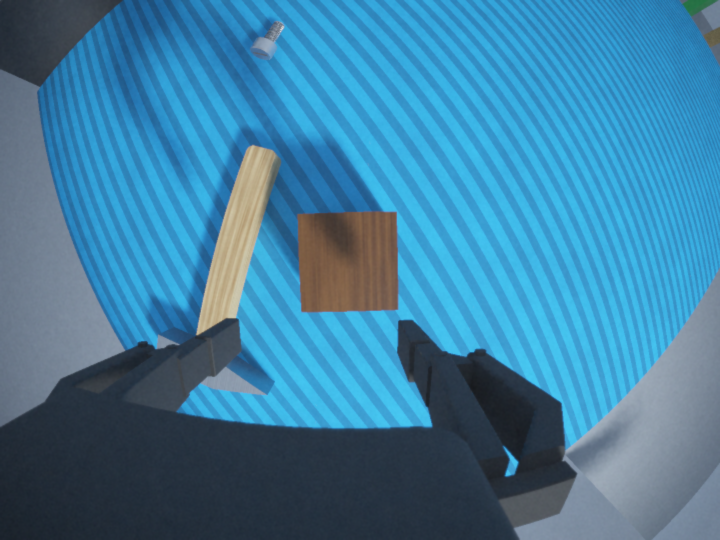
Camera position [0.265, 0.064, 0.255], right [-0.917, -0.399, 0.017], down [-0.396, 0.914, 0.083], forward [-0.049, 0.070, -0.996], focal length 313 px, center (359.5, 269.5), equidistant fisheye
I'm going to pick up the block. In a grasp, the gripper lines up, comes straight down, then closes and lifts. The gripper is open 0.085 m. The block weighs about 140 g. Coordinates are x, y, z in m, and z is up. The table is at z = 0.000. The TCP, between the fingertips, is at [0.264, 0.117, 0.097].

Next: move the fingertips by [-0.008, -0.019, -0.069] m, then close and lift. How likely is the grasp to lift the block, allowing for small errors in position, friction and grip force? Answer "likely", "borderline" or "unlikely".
likely

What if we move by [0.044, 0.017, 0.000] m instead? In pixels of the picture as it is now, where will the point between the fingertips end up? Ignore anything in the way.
[232, 331]

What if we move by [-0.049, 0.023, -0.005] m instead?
[382, 400]

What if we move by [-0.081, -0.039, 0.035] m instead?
[510, 347]

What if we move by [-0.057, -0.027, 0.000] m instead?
[435, 333]

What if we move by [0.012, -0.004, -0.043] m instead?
[310, 306]

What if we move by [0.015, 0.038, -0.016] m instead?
[274, 372]

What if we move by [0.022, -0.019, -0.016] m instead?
[297, 284]

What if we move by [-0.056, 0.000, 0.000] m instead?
[412, 375]
